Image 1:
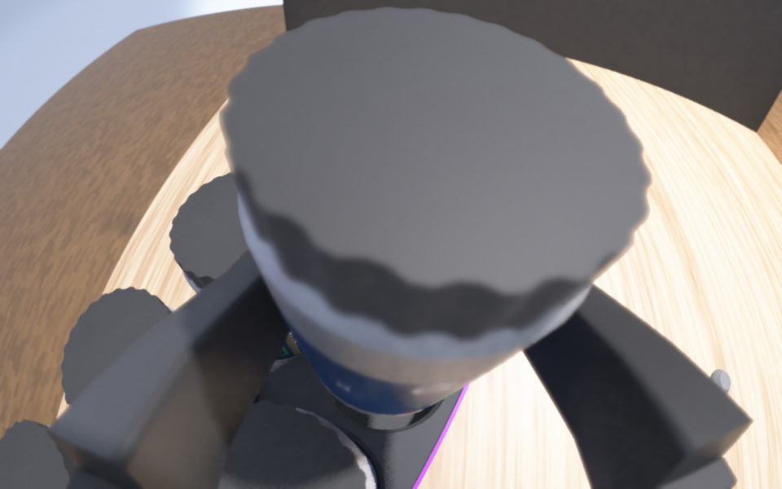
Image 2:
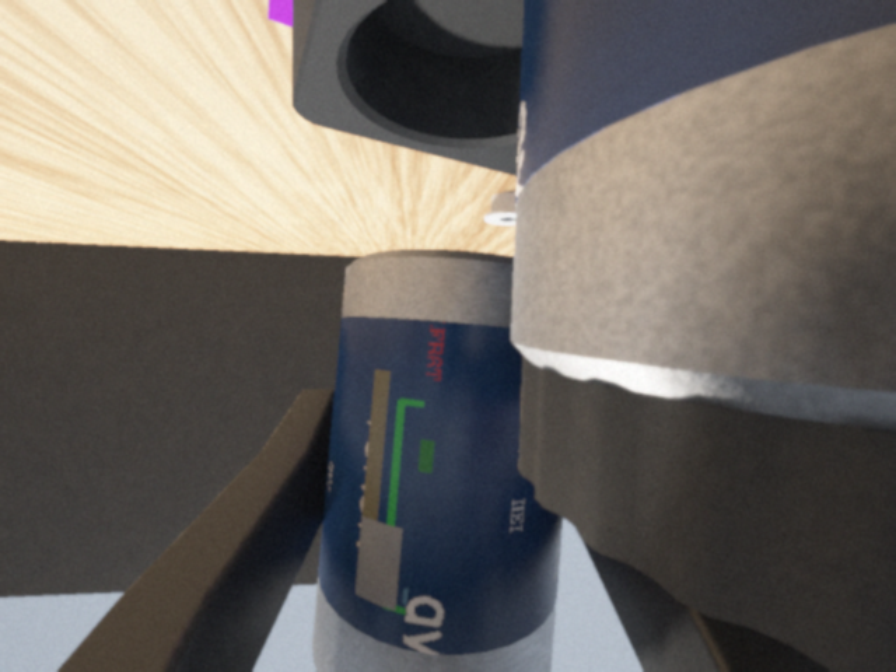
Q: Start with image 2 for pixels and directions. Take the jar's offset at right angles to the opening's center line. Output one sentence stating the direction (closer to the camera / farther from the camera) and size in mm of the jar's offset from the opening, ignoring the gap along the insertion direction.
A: The jar is 3 mm closer to the camera.

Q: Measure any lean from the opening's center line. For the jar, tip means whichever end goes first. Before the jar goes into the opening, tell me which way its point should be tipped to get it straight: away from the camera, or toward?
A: Toward

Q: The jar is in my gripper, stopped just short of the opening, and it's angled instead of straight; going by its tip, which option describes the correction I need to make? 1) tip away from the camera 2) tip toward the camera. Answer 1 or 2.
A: 2

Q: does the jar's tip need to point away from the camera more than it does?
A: no

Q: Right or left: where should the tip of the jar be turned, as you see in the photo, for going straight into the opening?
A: left

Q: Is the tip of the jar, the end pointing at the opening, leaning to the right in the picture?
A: Yes

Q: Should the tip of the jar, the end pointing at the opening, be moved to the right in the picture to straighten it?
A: No
